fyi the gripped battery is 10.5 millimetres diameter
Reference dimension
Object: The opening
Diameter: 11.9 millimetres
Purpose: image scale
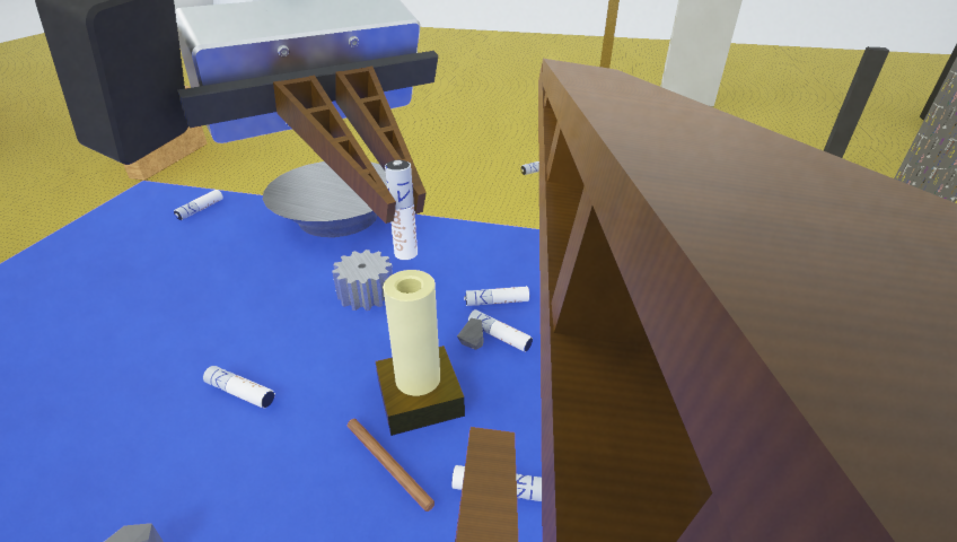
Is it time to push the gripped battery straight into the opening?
Yes. It's lined up and straight, so slide it straight in.
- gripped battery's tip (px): (406, 253)
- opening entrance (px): (409, 284)
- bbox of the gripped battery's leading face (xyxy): [395, 247, 417, 260]
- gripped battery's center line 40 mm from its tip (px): (398, 173)
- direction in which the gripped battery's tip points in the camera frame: [0.00, 0.81, 0.59]
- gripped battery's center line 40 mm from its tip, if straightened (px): (398, 173)
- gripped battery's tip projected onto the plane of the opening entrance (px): (409, 284)
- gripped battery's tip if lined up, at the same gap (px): (406, 253)
